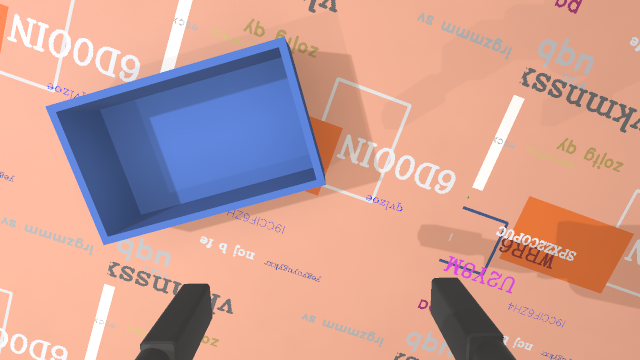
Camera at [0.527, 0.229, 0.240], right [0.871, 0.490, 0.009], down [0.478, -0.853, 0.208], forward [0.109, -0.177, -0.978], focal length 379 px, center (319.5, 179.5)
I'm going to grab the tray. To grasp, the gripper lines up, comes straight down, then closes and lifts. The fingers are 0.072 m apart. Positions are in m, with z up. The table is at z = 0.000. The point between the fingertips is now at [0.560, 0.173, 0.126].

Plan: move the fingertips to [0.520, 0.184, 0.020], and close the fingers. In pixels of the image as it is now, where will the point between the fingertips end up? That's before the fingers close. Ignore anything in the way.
[269, 161]

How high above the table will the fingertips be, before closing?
0.020 m

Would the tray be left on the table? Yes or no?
No
